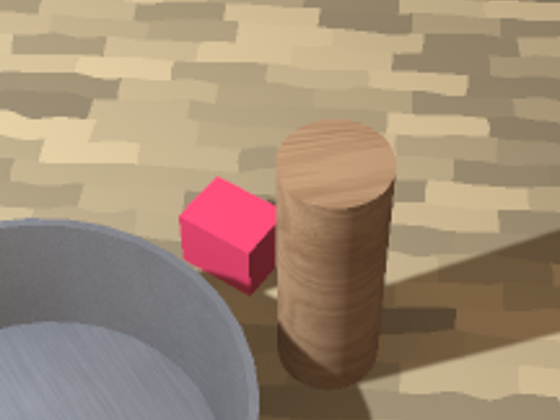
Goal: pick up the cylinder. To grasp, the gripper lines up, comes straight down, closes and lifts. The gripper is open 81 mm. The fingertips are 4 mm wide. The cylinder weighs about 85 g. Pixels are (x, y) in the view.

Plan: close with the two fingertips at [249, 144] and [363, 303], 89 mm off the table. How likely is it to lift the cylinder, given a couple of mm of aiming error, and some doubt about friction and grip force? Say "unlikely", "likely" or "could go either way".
could go either way
